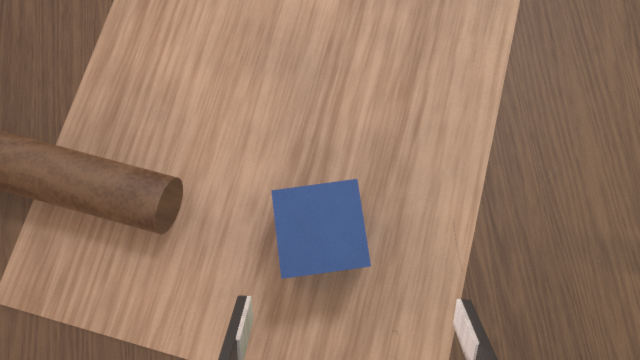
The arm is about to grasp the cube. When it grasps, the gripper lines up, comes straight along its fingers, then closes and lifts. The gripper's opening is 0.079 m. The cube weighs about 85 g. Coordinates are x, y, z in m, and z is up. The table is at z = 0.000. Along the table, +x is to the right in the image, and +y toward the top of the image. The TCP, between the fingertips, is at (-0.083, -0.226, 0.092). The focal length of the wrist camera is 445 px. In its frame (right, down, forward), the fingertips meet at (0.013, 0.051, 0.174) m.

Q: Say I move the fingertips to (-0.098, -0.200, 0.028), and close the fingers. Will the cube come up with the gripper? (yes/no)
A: yes

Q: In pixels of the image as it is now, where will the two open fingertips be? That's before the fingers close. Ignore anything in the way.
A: (246, 250) and (390, 252)

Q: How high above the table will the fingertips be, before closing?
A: 0.028 m

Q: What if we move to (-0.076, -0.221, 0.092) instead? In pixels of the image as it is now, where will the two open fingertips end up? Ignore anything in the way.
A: (271, 295) and (472, 299)

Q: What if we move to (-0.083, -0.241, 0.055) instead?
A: (264, 334) and (434, 337)

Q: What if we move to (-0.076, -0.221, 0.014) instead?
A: (288, 288) and (428, 290)

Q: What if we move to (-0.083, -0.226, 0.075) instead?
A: (259, 305) and (443, 308)

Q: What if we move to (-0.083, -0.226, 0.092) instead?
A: (252, 306) and (454, 310)

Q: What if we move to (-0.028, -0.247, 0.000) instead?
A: (372, 333) and (508, 335)

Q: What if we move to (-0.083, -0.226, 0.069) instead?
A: (261, 303) and (439, 306)
